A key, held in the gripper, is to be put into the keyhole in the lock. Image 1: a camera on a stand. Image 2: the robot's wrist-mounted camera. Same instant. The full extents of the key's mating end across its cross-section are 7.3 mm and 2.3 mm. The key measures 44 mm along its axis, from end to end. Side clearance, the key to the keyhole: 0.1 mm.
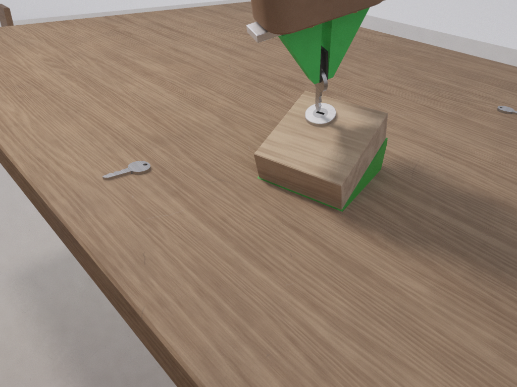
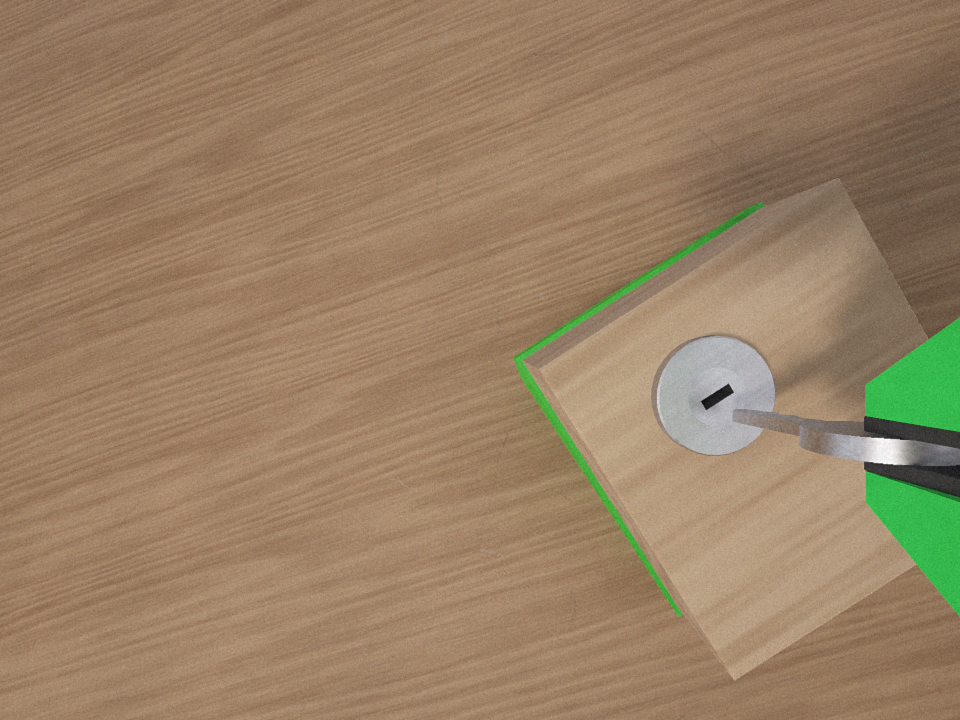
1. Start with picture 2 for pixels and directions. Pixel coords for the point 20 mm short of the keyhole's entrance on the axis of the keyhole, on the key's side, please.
[770, 411]
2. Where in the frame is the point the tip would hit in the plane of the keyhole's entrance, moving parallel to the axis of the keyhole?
[725, 409]
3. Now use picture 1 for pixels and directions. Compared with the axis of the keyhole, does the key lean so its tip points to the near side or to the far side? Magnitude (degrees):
2° to the far side
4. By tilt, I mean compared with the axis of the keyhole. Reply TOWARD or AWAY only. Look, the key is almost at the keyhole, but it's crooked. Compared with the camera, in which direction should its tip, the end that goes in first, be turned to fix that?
TOWARD
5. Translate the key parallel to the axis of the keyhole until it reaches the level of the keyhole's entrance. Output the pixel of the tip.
[318, 115]
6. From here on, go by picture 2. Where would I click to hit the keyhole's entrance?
[717, 396]
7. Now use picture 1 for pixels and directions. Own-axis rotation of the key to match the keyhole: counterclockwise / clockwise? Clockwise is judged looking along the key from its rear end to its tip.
Counterclockwise
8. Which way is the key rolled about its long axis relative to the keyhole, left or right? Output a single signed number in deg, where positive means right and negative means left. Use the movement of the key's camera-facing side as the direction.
-33
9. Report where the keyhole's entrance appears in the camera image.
[320, 112]
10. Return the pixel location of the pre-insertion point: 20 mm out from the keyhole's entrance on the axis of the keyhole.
[319, 95]
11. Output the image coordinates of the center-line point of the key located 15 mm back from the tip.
[318, 97]
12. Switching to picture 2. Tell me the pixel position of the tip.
[740, 414]
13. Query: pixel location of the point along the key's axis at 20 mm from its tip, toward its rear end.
[809, 427]
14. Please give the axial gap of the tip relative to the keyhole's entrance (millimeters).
6.0
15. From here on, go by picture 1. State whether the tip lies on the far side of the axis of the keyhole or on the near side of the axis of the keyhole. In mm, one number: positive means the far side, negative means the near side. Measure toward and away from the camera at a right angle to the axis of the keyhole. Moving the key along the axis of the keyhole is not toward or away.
-3.1
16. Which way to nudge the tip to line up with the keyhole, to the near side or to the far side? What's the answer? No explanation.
Far side
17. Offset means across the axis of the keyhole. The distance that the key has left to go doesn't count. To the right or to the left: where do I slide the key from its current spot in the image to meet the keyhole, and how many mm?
To the right, 1.7 mm
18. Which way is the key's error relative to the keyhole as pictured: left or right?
Left
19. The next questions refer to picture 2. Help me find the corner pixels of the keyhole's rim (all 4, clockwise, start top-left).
[700, 401], [728, 383], [734, 392], [706, 410]
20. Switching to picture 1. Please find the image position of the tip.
[318, 110]
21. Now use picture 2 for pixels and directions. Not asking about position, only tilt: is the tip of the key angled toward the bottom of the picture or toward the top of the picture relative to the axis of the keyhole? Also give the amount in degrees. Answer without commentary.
4° down
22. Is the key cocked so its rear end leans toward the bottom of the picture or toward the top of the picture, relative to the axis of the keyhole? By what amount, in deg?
4° up
